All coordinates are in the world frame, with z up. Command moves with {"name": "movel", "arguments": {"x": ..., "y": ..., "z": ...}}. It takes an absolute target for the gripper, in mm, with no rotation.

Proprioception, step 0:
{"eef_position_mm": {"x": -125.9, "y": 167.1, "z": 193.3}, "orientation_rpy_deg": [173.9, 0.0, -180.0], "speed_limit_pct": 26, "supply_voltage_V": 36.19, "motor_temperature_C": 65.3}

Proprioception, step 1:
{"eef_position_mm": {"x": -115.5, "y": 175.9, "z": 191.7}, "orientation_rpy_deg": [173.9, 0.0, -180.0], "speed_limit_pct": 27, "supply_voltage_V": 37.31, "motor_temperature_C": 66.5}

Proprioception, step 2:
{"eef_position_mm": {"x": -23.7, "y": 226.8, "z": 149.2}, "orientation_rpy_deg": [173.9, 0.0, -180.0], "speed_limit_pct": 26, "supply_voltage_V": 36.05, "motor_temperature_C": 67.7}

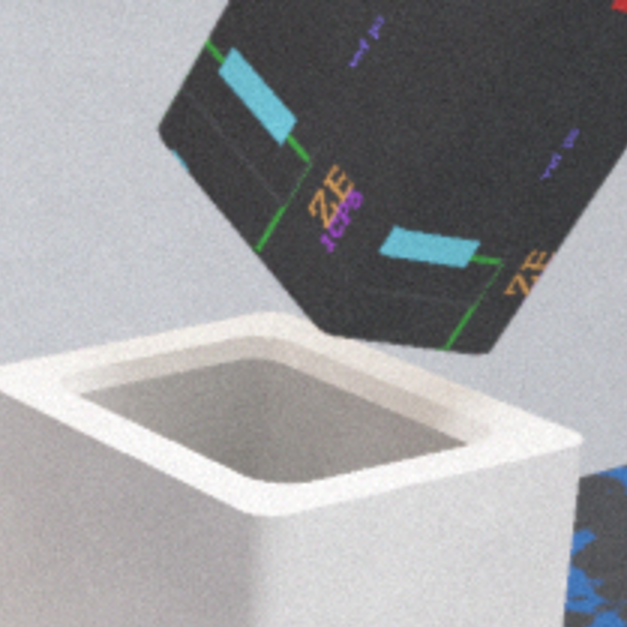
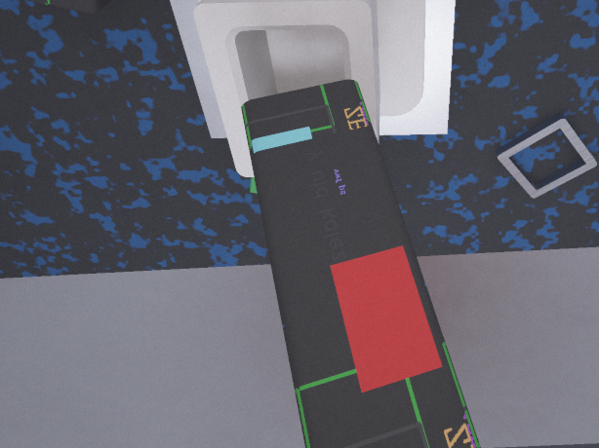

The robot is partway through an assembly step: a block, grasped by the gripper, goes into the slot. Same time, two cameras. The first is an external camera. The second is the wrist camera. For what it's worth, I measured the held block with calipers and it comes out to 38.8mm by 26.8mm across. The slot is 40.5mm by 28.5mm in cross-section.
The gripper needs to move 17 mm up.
{"name": "movel", "arguments": {"x": -23.7, "y": 226.8, "z": 166.2}}

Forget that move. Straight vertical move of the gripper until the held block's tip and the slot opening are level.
{"name": "movel", "arguments": {"x": -23.7, "y": 226.8, "z": 131.8}}

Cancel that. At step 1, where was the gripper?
{"x": -115.5, "y": 175.9, "z": 191.7}
